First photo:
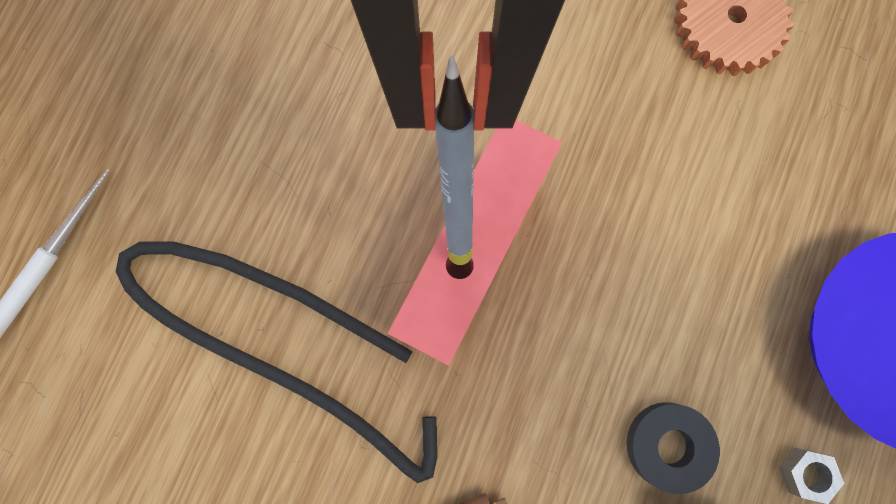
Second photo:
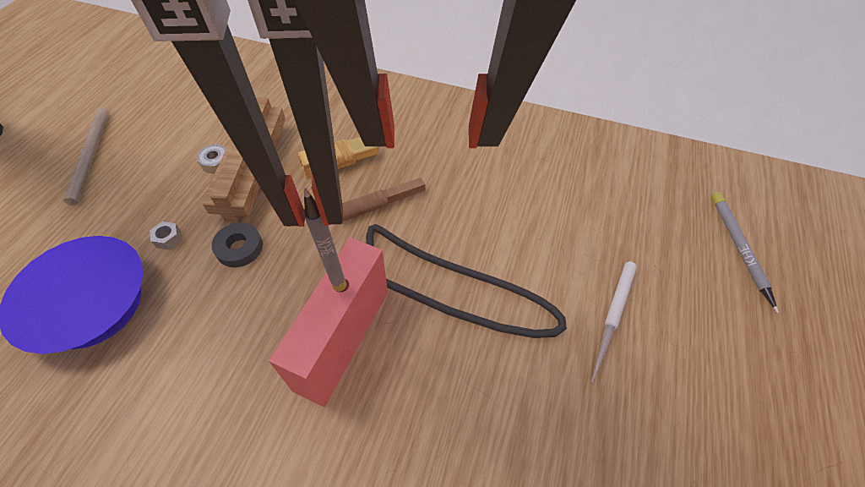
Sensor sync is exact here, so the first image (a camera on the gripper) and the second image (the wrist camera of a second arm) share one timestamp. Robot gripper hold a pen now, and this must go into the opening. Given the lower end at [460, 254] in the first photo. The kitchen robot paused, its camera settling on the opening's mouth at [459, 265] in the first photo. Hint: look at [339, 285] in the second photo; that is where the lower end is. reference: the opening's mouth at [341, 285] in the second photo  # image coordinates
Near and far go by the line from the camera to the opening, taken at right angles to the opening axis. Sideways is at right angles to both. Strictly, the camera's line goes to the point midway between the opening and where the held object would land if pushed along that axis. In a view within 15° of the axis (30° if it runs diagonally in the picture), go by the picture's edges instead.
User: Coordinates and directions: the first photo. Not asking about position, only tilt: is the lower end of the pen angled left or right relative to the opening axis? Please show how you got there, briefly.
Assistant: Lower end at [460, 254]
50 mm back along its center line: [457, 197]
If it were straight, that would be at [463, 226]
The difference has a component of 5.9 px left
At about 3.66 px/mm, that's 5.9 / 3.66 = 1.6 mm
Its rear end leans asin(1.6 / 50) = 2° that way, so its lower end points right
Final answer: right
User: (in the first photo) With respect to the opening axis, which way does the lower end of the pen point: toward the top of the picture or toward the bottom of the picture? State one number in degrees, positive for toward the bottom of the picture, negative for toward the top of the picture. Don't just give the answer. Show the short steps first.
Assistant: Lower end at [460, 254]
50 mm back along its center line: [457, 197]
If it were straight, that would be at [463, 226]
The difference has a component of 29.6 px toward the top of the picture
At about 3.58 px/mm, that's 29.6 / 3.58 = 8.3 mm
Its rear end leans asin(8.3 / 50) = 10° that way, so its lower end points toward the bottom of the picture
Final answer: 10
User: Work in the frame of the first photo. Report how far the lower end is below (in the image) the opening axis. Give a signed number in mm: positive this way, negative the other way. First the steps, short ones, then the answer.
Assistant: Lower end at [460, 254], opening at [459, 265]
Gap along the axis ≈ 5.3 mm
Pushed straight in, it lands at [459, 256]
Its miss has a component of 8.6 px toward the top of the picture
Scale that way ≈ 2.75 px/mm
Offset = 8.6 / 2.75 = 3.1 mm
Final answer: -3.1
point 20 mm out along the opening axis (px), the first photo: [460, 257]
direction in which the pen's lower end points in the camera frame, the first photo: [0.03, 0.32, 0.95]
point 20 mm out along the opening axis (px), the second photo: [336, 268]
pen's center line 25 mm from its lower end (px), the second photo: [334, 270]
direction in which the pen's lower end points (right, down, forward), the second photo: [-0.05, 0.42, 0.91]
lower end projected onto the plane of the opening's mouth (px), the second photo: [340, 289]
